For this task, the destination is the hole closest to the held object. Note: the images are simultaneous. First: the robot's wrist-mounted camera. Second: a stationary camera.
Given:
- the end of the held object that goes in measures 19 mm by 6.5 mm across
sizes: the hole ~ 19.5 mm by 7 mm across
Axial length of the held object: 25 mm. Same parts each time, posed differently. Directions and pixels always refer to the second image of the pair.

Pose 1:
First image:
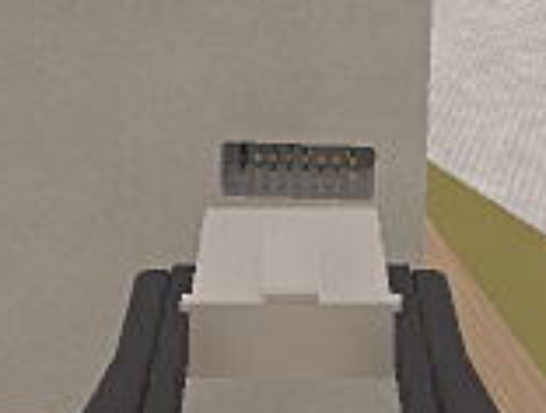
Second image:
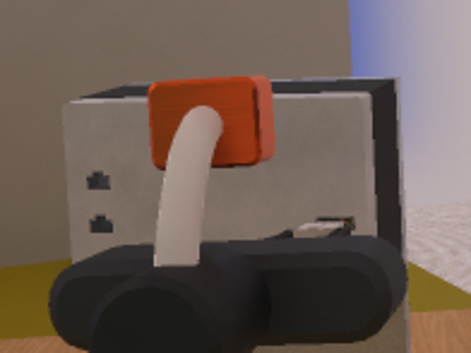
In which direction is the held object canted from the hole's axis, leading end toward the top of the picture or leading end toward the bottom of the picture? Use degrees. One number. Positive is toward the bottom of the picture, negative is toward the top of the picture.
4

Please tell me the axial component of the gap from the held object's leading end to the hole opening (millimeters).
22.1 mm

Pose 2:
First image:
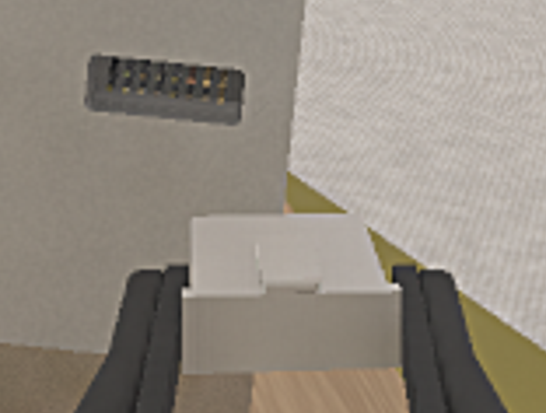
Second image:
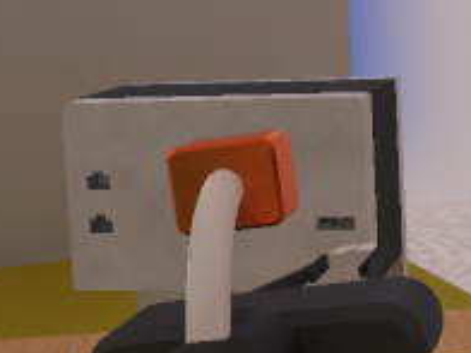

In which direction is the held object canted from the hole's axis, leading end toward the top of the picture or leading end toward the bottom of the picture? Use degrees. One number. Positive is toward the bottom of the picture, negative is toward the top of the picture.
4

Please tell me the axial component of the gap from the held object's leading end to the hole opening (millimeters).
20.0 mm

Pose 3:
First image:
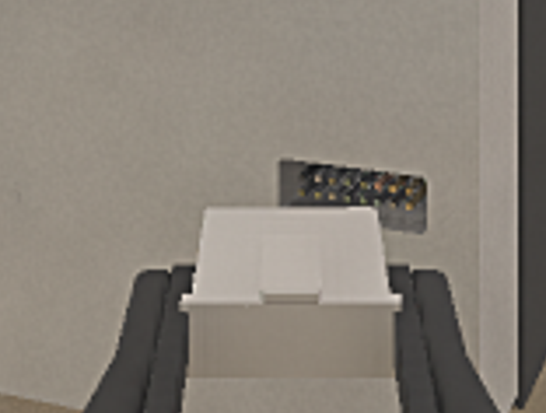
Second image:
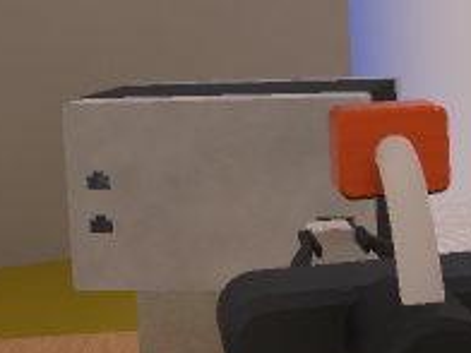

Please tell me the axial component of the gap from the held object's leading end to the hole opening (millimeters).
21.4 mm

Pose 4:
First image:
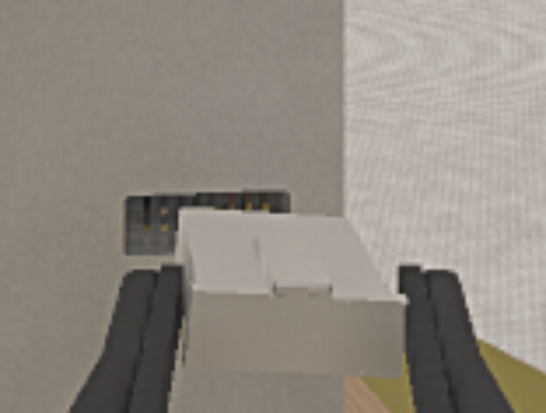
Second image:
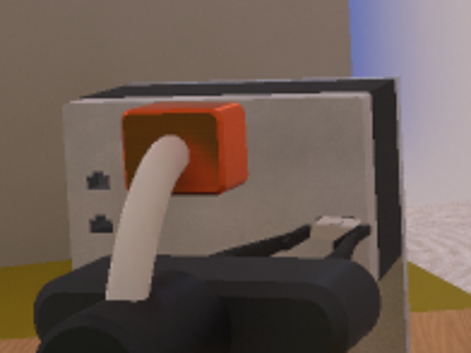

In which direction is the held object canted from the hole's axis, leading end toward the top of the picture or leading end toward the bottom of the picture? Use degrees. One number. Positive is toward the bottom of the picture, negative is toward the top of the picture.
2

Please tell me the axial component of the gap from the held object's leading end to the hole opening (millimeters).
10.7 mm
